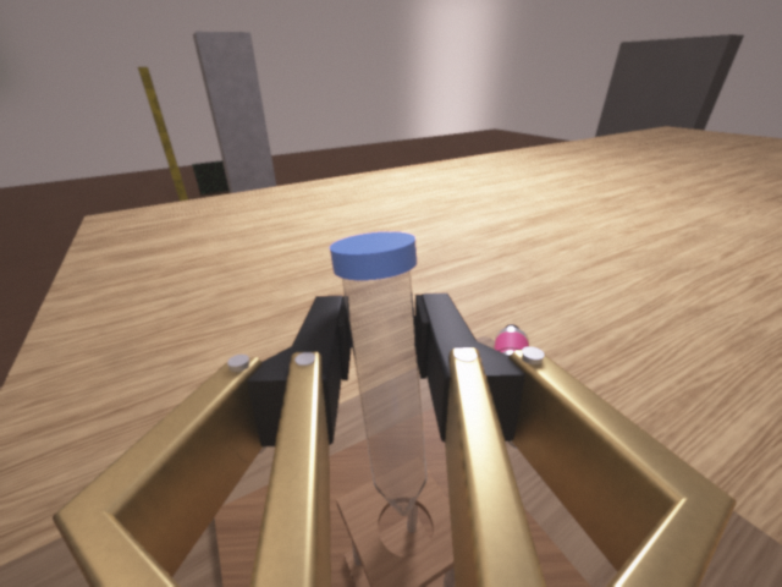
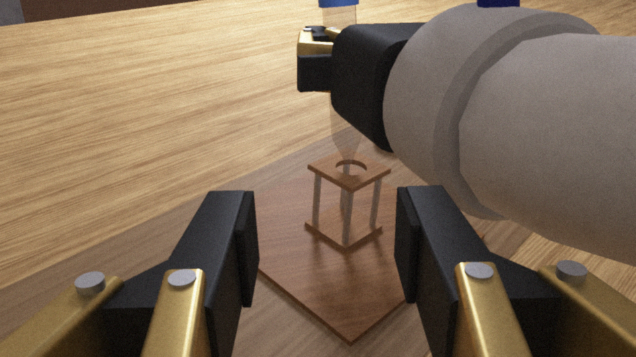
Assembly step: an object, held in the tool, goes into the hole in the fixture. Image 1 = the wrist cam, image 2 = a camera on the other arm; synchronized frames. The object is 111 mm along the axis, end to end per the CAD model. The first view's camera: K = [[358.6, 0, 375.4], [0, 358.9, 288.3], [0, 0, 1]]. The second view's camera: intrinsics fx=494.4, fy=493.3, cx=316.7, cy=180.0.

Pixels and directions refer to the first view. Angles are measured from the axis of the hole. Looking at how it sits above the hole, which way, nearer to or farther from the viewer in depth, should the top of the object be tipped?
Toward the viewer

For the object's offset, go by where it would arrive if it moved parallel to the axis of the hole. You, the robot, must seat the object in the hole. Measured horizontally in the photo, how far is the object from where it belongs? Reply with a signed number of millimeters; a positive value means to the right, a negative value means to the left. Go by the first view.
-0.9 mm

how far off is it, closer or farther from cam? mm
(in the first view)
farther, 4.8 mm

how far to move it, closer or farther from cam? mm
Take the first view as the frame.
closer, 4.8 mm

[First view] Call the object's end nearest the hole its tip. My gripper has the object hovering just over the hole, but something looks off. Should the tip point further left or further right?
Further left.

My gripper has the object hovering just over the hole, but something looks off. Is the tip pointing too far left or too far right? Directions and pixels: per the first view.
Too far right.
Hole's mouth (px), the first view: [405, 525]
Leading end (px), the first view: [403, 510]
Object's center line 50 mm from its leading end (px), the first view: [392, 410]
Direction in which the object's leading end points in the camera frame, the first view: [0.11, 0.93, 0.36]
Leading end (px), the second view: [348, 161]
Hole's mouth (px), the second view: [351, 167]
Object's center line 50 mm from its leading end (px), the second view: [344, 91]
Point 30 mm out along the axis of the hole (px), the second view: [355, 127]
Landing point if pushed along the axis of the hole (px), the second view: [348, 163]
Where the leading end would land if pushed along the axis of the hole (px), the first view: [403, 512]
